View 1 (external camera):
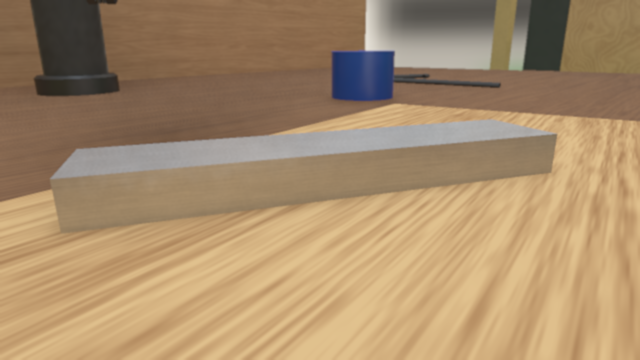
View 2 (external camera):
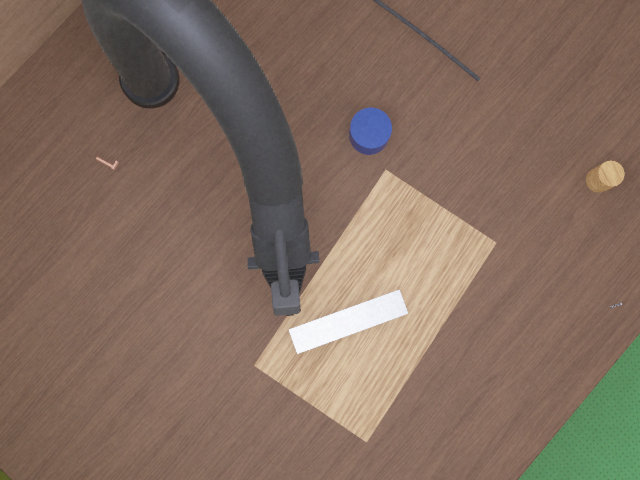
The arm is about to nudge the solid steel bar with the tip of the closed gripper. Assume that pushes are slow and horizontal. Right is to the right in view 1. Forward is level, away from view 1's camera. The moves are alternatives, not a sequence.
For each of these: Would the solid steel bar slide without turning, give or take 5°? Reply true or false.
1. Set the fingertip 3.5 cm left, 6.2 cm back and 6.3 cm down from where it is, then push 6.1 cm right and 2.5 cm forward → true
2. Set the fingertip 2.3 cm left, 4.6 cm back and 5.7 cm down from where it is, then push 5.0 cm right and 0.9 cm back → false
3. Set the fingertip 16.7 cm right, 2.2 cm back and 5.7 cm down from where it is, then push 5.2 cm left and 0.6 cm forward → false
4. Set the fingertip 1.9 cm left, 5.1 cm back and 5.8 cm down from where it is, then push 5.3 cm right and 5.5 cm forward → false
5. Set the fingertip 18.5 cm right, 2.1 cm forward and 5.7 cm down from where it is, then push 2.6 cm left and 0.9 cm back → true
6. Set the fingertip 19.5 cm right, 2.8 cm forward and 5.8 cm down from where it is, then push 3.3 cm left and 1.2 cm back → true
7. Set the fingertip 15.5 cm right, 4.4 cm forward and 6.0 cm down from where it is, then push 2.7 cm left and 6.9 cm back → false
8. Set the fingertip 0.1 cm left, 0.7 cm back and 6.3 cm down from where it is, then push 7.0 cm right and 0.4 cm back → false
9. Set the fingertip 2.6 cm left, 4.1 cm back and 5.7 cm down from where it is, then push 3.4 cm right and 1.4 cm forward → true
